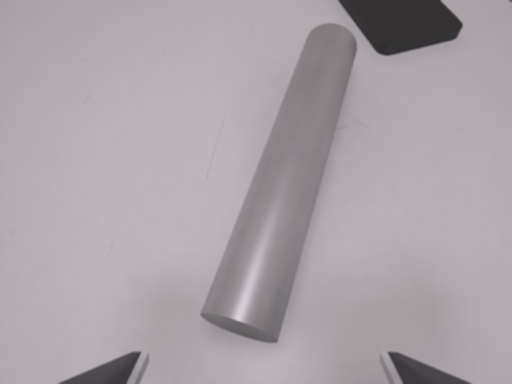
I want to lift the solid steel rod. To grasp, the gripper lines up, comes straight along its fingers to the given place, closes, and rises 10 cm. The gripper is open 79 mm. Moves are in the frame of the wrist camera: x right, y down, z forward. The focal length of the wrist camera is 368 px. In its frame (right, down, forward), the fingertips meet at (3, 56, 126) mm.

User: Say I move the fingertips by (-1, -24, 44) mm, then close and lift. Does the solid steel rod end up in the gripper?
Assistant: No

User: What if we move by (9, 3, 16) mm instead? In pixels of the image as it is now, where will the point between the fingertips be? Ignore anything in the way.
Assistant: (286, 344)

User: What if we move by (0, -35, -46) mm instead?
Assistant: (268, 291)

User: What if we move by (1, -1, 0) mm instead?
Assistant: (267, 352)
